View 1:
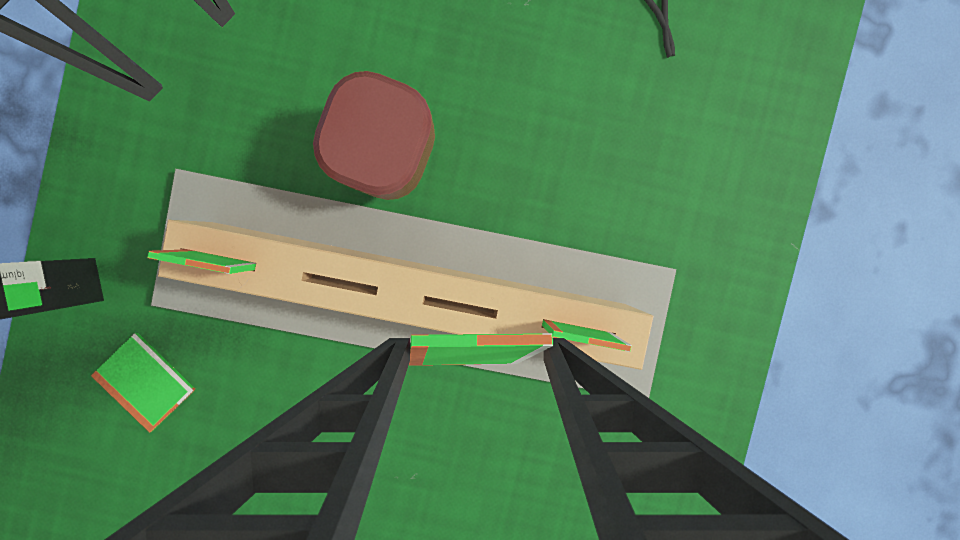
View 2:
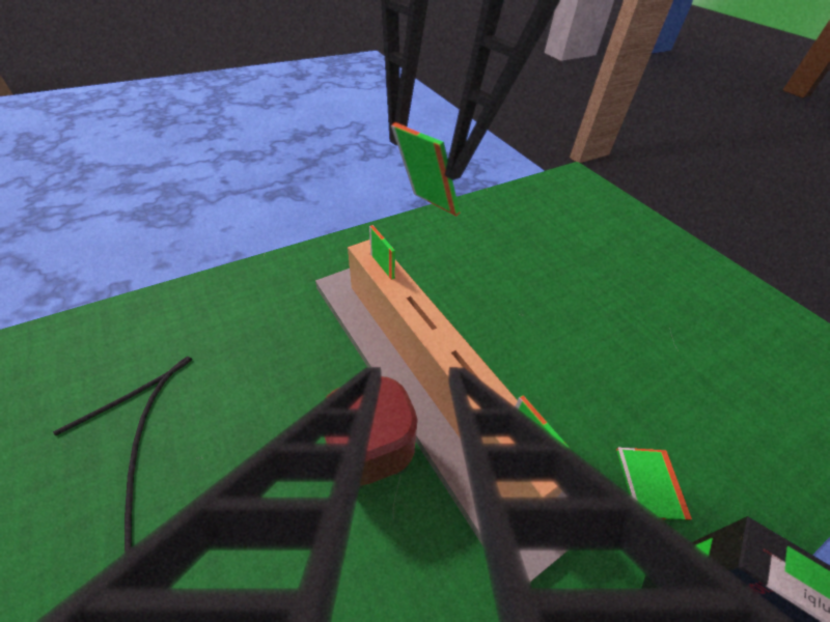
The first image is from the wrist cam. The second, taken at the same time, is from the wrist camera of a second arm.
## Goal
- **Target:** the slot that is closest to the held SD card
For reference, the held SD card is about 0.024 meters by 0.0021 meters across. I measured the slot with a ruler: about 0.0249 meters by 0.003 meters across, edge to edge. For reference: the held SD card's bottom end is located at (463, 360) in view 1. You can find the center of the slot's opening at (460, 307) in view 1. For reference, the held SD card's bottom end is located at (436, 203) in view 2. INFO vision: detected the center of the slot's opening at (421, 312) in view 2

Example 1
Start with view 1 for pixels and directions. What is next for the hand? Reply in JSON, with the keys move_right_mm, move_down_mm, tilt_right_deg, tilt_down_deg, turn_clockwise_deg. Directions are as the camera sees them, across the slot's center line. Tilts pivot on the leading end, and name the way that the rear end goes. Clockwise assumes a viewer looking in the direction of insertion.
{"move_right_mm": -0.7, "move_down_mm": -4.0, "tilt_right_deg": -6, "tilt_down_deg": 18, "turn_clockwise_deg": 11}
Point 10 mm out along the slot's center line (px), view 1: (460, 311)
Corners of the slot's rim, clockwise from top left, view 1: (424, 295), (498, 310), (496, 318), (422, 304)
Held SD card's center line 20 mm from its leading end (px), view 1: (474, 348)
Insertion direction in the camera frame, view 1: [-0.03, -0.04, 1.00]
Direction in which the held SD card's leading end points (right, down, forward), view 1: [-0.13, 0.27, 0.95]
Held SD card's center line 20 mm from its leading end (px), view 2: (424, 162)
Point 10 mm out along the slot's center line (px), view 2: (422, 298)
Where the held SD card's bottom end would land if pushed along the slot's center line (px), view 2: (425, 307)
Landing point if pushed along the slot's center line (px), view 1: (462, 319)
